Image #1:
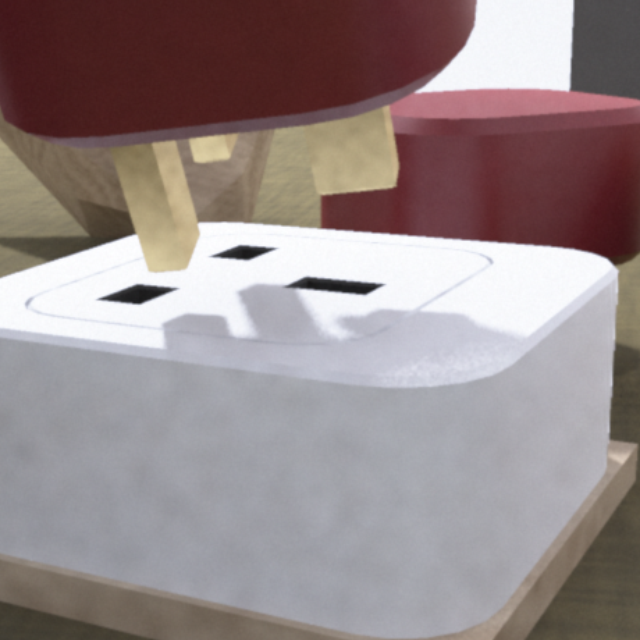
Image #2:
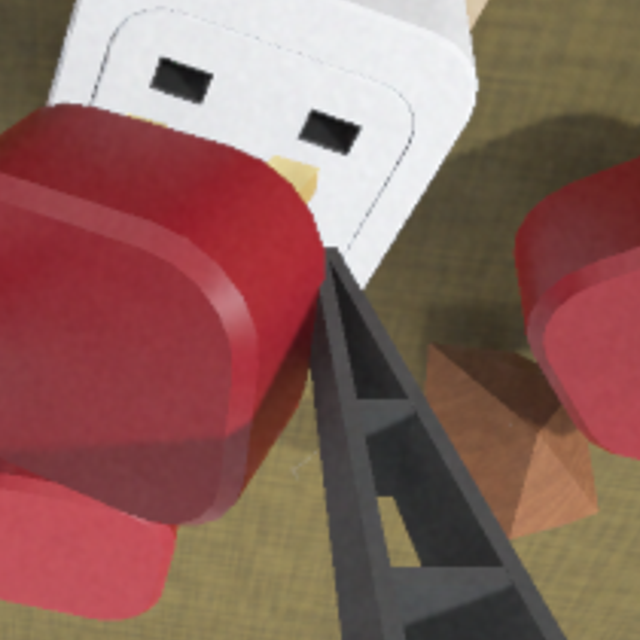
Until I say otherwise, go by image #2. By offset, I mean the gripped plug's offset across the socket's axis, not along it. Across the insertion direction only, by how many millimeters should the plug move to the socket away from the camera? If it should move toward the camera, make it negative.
-2.3 mm
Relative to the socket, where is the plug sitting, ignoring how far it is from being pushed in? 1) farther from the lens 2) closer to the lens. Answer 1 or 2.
1
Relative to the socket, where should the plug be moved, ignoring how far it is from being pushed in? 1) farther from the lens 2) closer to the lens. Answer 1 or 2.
2
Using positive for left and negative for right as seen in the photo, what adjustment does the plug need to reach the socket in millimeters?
-1.2 mm
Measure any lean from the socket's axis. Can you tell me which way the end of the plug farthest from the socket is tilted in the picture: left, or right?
Left
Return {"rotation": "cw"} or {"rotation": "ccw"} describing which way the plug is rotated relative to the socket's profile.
{"rotation": "ccw"}
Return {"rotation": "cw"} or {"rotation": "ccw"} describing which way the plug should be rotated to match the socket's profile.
{"rotation": "cw"}
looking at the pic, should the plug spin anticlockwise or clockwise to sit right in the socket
clockwise
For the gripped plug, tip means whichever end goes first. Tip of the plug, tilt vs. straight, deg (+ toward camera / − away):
-5.2°
